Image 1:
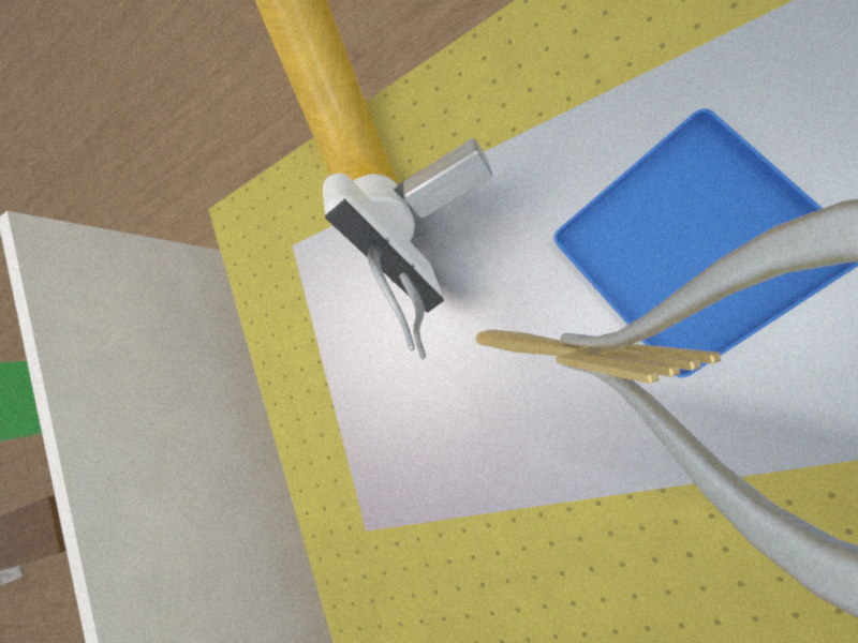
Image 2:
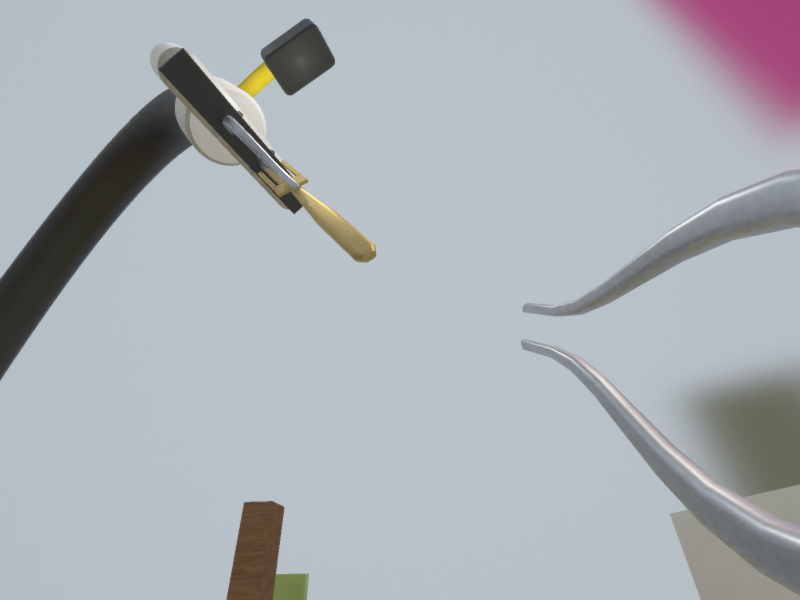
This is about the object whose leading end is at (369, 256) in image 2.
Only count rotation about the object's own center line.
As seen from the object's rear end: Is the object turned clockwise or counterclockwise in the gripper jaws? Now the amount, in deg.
counterclockwise, 15°
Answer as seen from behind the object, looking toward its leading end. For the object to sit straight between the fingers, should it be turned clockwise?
yes
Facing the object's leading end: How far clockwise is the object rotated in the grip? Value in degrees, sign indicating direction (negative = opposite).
15
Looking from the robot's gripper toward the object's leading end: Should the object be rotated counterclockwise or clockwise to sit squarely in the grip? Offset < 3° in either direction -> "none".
clockwise
